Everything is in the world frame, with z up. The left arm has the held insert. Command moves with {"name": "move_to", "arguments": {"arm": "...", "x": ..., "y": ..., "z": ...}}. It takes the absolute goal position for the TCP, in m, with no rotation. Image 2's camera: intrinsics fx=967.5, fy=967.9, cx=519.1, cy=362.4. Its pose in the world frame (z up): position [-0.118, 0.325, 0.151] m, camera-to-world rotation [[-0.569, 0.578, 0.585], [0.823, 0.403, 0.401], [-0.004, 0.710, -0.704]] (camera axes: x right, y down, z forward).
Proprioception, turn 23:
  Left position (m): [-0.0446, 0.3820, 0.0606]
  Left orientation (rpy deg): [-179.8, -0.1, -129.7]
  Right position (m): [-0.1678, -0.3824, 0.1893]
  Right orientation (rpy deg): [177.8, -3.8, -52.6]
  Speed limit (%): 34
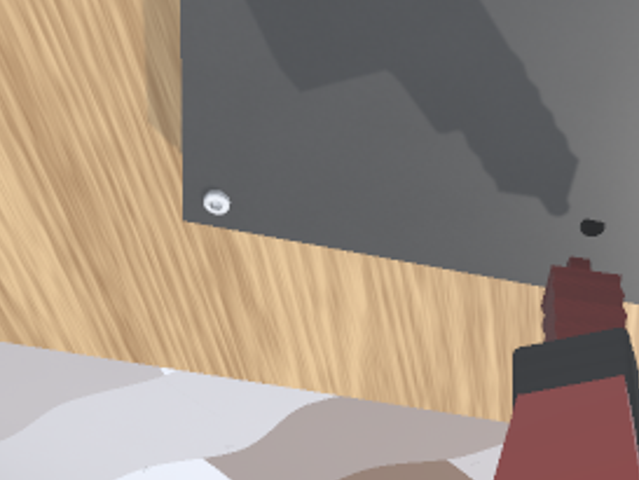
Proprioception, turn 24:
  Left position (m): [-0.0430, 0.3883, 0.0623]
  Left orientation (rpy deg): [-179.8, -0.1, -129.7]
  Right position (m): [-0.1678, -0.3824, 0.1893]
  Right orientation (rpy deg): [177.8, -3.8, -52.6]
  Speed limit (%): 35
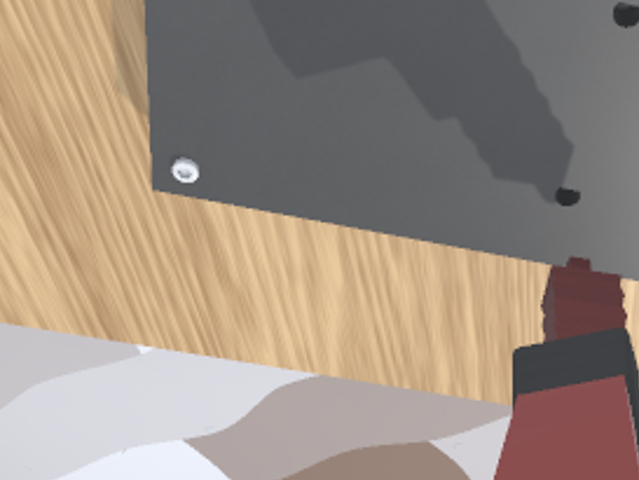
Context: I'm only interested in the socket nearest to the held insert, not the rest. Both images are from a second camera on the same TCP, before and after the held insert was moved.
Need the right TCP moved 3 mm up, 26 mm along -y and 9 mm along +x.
{"name": "move_to", "arguments": {"arm": "right", "x": -0.1588, "y": -0.4084, "z": 0.1923}}
